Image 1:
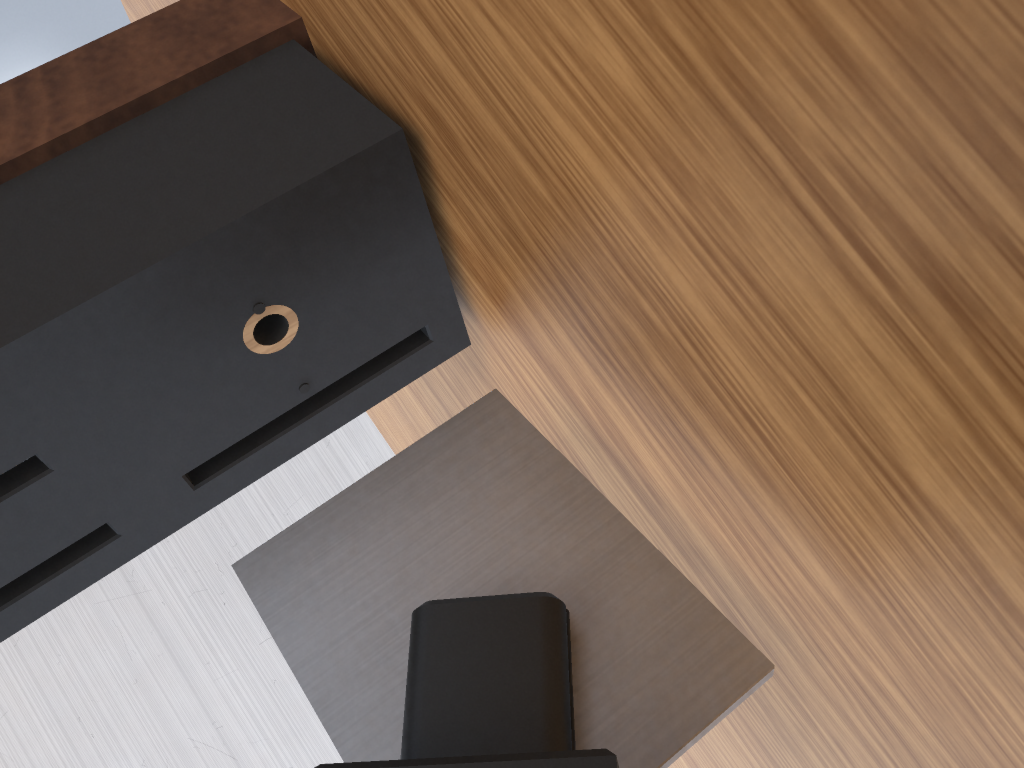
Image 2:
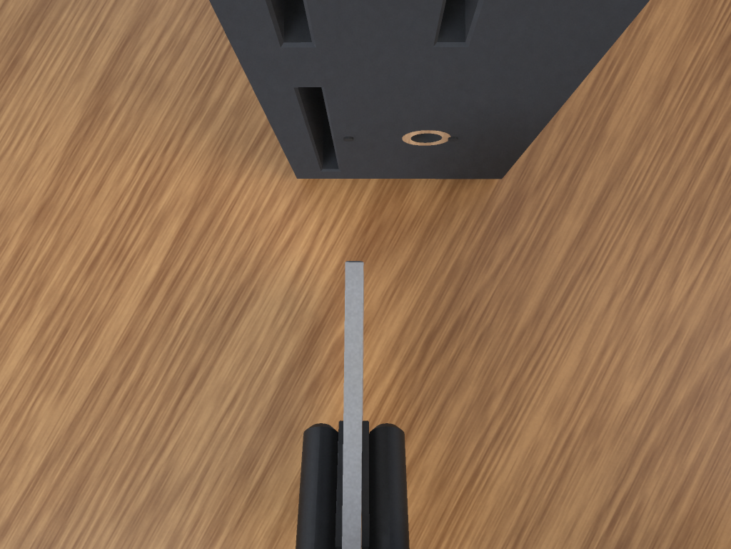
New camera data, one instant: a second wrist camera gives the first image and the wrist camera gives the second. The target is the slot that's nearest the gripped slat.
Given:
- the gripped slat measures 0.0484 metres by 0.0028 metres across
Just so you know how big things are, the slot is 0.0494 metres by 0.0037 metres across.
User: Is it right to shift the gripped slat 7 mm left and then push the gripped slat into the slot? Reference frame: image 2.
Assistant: Yes. It's already straight, so go ahead.
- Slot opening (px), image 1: (314, 405)
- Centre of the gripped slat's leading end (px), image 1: (371, 476)
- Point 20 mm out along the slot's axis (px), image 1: (365, 476)
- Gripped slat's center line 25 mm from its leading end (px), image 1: (459, 588)
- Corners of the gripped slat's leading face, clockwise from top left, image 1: (230, 564), (495, 387), (498, 398), (238, 573)
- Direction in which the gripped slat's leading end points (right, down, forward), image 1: [-0.58, -0.56, 0.59]
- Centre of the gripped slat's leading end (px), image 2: (356, 272)
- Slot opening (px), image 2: (322, 138)
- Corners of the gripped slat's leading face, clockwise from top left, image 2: (345, 260), (363, 261), (364, 280), (352, 280)
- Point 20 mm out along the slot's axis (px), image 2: (320, 240)
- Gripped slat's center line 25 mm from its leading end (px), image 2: (355, 405)
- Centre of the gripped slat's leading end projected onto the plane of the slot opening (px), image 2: (357, 138)
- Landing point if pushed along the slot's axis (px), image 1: (301, 380)

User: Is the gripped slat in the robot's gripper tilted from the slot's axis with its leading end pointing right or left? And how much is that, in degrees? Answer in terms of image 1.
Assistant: 1° left
